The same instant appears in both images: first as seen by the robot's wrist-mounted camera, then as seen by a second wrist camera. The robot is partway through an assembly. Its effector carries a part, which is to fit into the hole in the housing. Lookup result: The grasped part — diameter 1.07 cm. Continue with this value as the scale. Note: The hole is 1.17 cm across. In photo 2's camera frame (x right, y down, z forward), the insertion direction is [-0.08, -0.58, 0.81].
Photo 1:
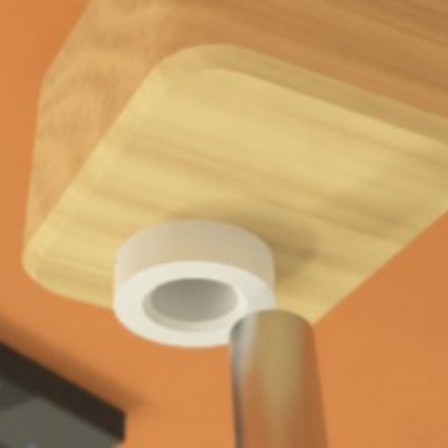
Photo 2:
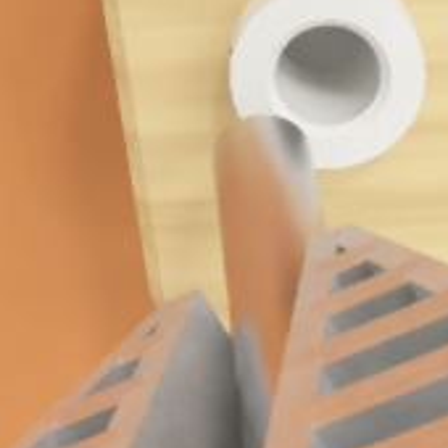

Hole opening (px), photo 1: (194, 306)
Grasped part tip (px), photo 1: (271, 337)
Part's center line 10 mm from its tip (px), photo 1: (277, 404)
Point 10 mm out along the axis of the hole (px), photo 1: (195, 376)
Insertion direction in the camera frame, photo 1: [0.04, -0.73, 0.68]
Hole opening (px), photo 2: (328, 80)
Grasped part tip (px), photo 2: (261, 157)
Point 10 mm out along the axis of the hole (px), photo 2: (333, 119)
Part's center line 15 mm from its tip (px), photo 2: (276, 244)
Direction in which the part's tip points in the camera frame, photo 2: [-0.16, -0.69, 0.70]
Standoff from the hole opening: 5.4 mm
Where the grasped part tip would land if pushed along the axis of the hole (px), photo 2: (261, 135)
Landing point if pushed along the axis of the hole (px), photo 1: (269, 299)
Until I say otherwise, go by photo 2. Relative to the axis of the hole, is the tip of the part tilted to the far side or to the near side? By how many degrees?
9 degrees to the near side
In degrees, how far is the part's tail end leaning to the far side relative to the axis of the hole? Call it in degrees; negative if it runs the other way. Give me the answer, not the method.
9
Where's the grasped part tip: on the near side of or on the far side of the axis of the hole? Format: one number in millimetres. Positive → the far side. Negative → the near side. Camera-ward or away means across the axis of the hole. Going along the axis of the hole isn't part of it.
5.9
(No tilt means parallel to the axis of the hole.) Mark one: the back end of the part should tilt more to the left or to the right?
left
